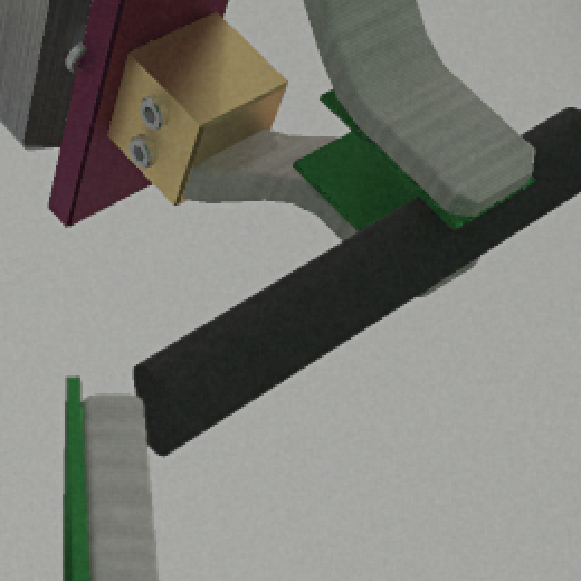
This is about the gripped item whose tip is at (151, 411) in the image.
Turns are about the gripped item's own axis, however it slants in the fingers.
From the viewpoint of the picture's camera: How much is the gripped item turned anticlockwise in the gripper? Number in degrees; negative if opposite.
+27.7

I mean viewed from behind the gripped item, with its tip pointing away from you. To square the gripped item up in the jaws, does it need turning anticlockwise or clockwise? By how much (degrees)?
anticlockwise, 27.7°

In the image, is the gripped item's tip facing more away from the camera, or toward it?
toward

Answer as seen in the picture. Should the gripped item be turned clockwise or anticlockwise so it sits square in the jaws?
clockwise
